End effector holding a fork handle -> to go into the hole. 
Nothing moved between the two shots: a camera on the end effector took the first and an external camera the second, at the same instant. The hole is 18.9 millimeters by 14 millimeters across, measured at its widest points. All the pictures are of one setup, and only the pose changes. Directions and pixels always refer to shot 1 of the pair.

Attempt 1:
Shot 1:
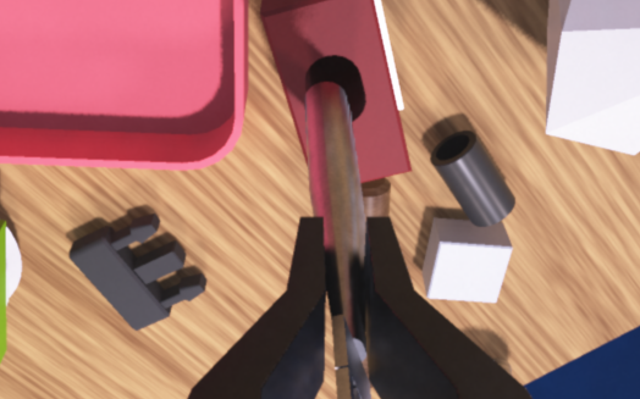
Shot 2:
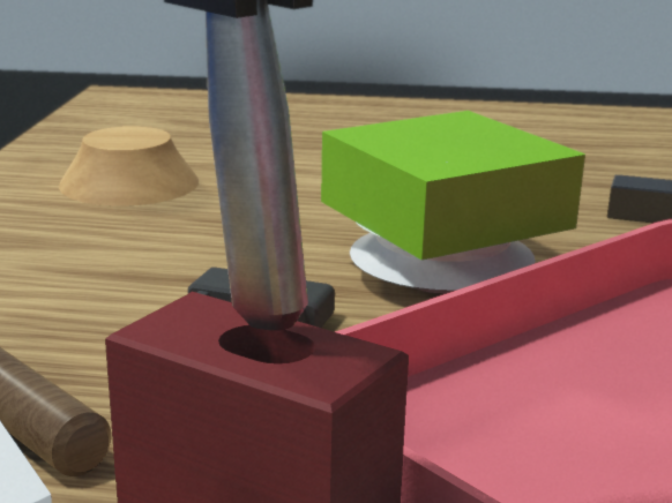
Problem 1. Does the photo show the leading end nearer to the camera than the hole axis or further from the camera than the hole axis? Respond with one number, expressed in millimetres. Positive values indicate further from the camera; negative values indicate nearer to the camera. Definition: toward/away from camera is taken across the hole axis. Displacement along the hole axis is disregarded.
0.7
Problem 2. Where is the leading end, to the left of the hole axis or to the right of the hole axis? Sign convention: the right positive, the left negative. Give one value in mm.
-2.1
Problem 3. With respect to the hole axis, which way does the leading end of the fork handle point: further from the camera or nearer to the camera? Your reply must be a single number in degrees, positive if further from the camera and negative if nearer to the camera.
-7.2
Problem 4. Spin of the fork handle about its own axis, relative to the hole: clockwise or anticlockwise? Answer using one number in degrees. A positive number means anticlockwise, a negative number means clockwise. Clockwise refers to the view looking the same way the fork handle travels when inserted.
1.0
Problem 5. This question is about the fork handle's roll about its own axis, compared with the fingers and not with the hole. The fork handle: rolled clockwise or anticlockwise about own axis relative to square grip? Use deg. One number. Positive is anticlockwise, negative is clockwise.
16.0

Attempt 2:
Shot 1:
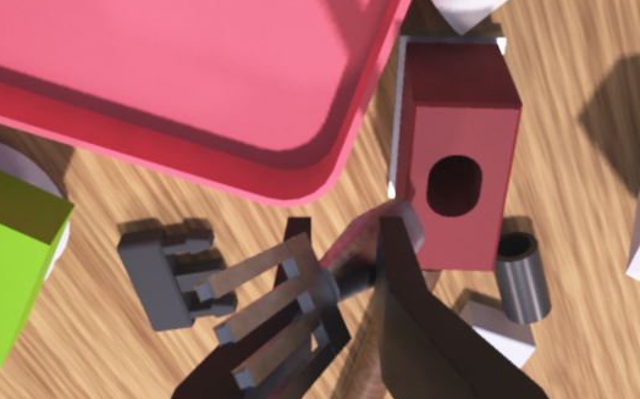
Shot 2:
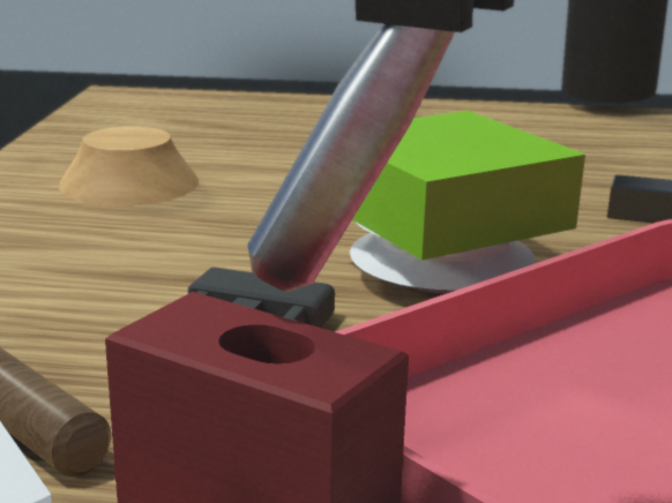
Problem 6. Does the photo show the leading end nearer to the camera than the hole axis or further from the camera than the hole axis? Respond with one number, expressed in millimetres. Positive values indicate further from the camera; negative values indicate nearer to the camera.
5.1
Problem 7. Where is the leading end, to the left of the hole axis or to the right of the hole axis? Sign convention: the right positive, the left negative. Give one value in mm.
-14.0
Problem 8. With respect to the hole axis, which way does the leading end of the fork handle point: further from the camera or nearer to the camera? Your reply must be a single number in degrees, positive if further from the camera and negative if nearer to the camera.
27.4
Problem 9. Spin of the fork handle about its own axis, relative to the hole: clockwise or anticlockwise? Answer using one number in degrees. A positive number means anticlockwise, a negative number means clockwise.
29.4
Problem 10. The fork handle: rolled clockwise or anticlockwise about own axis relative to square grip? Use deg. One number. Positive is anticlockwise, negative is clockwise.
24.7

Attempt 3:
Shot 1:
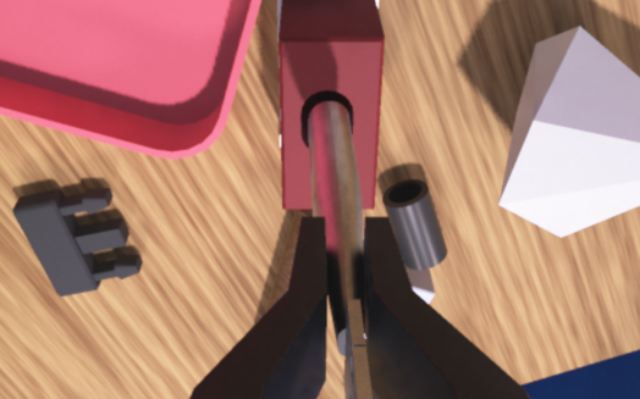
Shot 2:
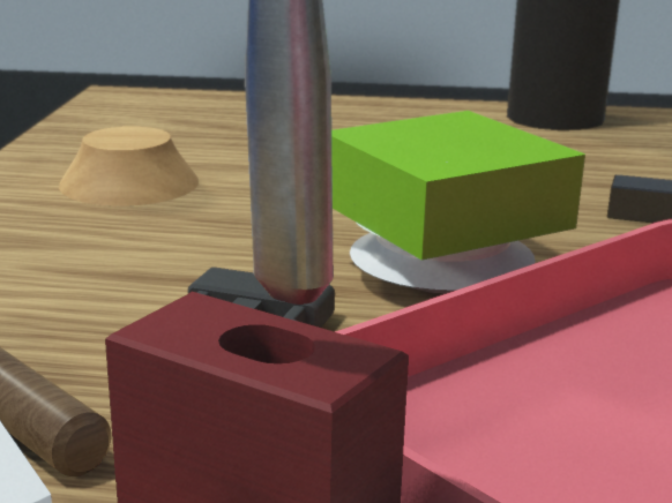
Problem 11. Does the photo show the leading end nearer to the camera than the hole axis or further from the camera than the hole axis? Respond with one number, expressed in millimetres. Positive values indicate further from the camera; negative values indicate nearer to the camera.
-6.0
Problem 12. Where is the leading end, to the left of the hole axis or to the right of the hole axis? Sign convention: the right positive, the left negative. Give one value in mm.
0.3
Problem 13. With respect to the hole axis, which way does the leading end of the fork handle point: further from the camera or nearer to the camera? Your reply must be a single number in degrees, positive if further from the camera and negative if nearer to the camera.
-1.3
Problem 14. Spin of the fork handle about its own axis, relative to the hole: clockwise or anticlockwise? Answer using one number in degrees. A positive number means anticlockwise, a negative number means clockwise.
0.0
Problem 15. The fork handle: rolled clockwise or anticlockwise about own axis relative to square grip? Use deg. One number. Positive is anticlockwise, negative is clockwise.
0.0
